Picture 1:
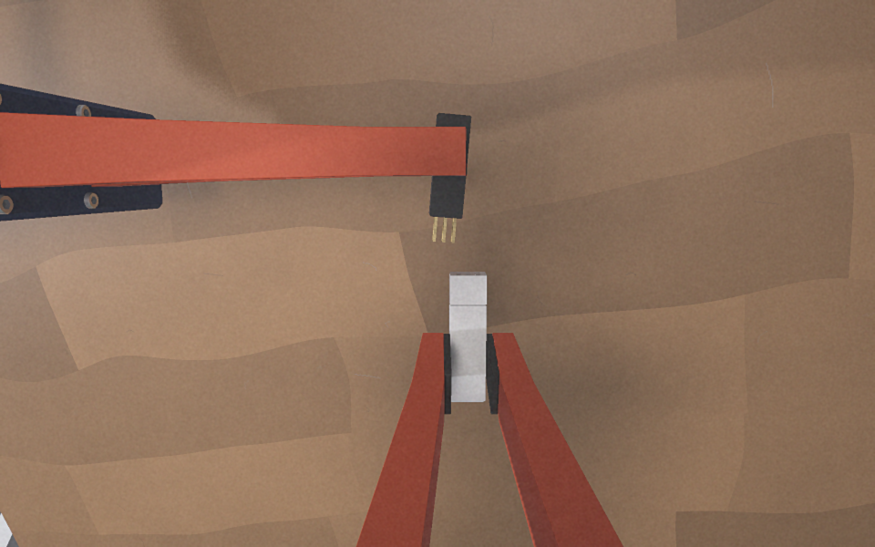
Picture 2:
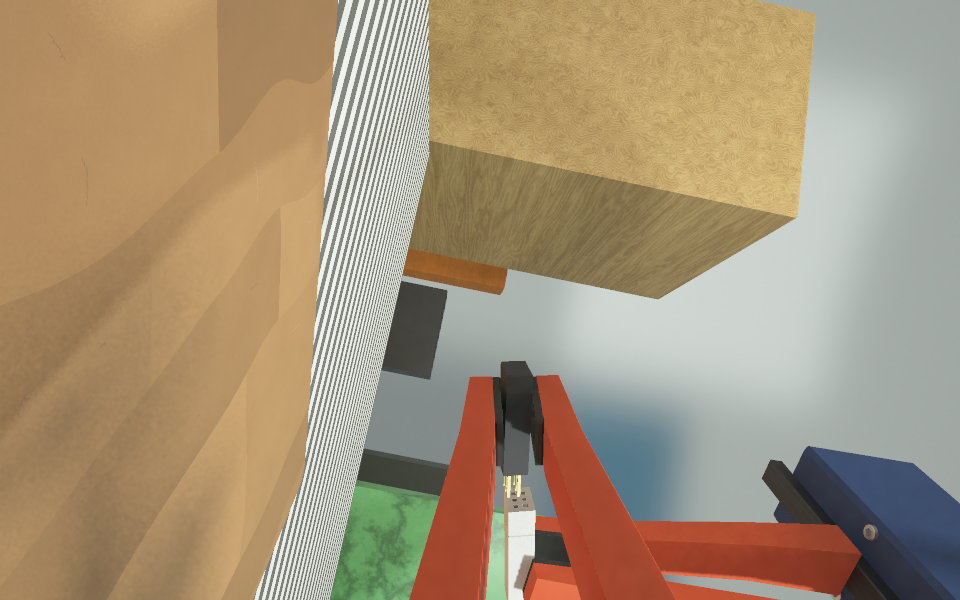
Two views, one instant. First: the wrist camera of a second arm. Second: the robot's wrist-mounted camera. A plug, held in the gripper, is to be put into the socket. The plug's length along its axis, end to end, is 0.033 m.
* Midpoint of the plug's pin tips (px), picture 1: (443, 241)
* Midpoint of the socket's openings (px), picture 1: (467, 273)
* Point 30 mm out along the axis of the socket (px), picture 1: (468, 159)
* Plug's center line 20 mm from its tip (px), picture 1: (449, 166)
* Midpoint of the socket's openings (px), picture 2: (519, 499)
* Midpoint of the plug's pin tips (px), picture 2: (511, 490)
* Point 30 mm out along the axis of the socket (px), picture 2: (519, 400)
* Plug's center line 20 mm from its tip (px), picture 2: (514, 418)
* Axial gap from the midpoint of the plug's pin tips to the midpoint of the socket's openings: 8 mm
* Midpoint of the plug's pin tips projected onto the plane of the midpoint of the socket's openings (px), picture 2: (511, 517)
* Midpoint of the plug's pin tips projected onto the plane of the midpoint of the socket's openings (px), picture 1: (443, 271)
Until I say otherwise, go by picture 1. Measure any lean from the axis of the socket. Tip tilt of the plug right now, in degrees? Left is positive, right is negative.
+4.7°
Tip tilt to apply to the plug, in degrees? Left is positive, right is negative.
-4.7°
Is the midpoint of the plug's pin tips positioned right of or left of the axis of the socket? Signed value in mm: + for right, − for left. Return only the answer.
-7
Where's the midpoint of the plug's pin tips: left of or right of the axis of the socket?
Left
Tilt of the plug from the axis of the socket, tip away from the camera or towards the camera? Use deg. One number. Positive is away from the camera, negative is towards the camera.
2.6
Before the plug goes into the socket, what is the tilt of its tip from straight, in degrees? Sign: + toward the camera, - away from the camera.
-2.6°
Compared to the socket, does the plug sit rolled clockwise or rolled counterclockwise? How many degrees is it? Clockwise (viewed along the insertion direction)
3.2 degrees counterclockwise
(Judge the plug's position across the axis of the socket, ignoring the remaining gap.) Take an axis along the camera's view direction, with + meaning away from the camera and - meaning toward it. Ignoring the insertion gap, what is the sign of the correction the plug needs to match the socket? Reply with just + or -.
-
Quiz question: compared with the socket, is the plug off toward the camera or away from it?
Away from it
